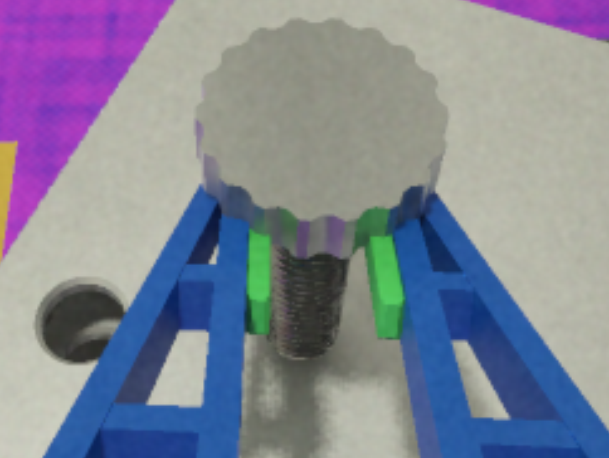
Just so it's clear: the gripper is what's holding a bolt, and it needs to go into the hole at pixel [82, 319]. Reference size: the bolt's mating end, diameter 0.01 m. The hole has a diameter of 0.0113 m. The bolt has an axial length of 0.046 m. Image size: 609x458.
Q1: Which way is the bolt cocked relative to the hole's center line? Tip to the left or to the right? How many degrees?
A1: Left, 1°

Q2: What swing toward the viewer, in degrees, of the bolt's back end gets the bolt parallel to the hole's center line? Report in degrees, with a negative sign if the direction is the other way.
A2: 0

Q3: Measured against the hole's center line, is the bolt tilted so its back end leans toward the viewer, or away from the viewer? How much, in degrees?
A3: 0°

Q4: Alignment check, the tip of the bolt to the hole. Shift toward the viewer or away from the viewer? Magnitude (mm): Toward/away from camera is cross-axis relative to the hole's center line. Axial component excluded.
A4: Away, 6 mm

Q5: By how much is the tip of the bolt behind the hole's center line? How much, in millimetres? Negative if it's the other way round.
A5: -6

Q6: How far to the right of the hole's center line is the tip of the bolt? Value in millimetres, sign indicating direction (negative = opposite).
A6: 28

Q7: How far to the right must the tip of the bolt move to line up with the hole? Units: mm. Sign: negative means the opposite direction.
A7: -28

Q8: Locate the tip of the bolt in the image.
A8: (300, 325)

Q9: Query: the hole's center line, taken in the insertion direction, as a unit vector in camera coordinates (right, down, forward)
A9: [0.04, 0.62, 0.78]

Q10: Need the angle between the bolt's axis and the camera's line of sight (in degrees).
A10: 26°

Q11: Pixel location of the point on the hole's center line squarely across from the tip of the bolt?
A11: (81, 314)

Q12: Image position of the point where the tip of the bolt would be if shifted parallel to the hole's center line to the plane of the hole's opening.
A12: (300, 330)

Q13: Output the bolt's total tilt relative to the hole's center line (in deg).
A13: 1°
